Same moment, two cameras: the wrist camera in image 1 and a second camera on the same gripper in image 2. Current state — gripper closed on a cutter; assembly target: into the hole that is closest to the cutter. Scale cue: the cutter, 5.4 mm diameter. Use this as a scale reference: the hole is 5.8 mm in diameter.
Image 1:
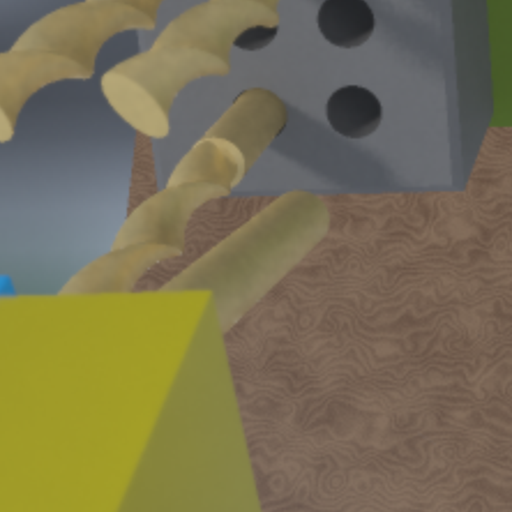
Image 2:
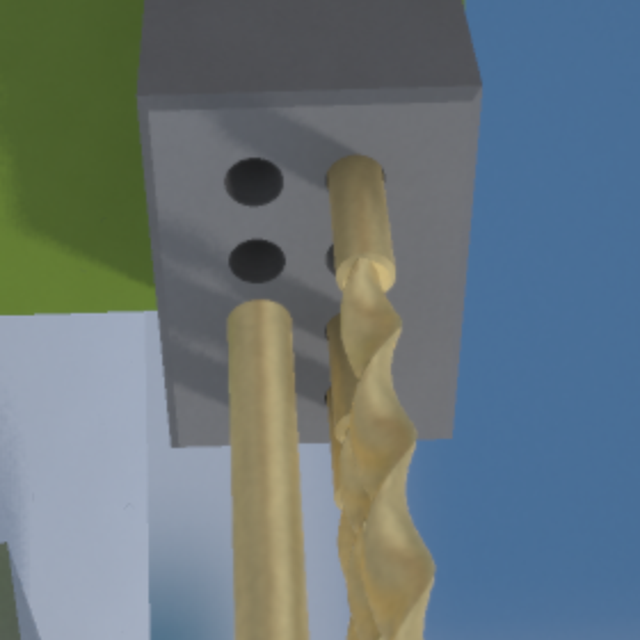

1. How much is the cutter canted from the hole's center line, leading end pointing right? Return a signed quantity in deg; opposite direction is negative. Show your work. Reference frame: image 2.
Leading end at (259, 316)
20 mm back along its center line: (267, 518)
If it were straight, that would be at (263, 492)
The difference has a component of 3.2 px right
At about 13.32 px/mm, that's 3.2 / 13.32 = 0.2 mm
Its back end leans asin(0.2 / 20) = 1° that way, so its leading end points left
Answer: -1
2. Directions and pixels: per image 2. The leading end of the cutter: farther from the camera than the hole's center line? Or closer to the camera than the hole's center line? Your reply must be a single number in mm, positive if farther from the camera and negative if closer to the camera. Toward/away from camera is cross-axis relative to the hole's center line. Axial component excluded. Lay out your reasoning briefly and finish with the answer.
Image 2: leading end at (259, 316), hole at (254, 182)
Image 1: leading end at (300, 218), hole at (354, 111)
Let g be the gap along the axis, d the offset away from image 2's camera, and s the offset to the right in image 2
s ≈ 0.2 mm
In image 2 it looks 11.2 mm out along the axis: 0.58 g + 0.81 d = 11.2
In image 1 it looks 10.5 mm out along the axis: 0.38 g - 0.76 d + 0.54 s = 10.5
Solving: g = 22.6 mm, d = -2.4 mm
Answer: -2.4
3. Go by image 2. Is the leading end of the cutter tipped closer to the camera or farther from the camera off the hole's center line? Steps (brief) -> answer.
If it were straight, the cutter would be seen about 41° from end-on
It's seen about 50° from end-on
Its back end leans 50 - 41 = 9° farther from the camera, so its leading end points closer to the camera
Answer: closer
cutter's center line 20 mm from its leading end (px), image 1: (230, 278)
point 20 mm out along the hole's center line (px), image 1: (307, 181)
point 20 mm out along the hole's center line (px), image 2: (257, 317)
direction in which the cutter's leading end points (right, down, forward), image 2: [-0.04, -0.78, 0.63]
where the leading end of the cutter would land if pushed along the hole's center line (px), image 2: (255, 161)
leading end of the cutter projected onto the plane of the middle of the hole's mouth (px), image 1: (354, 134)
